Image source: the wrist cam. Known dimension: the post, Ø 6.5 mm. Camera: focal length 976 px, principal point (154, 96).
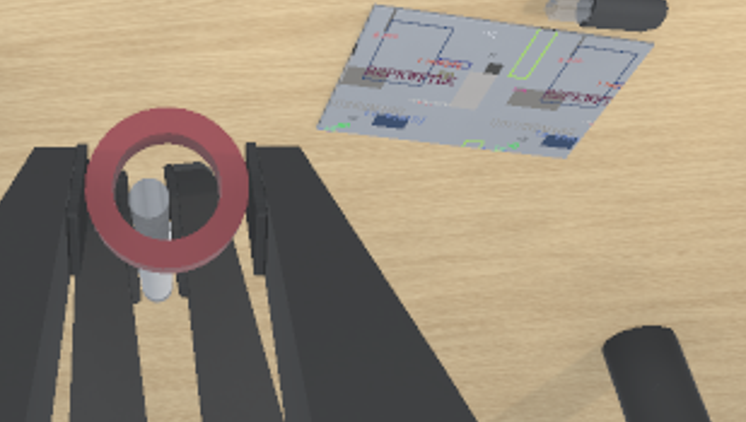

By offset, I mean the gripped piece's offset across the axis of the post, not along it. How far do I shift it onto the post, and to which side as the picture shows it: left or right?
2.9 mm to the left

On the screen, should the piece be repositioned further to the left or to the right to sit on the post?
It should be repositioned further to the left.
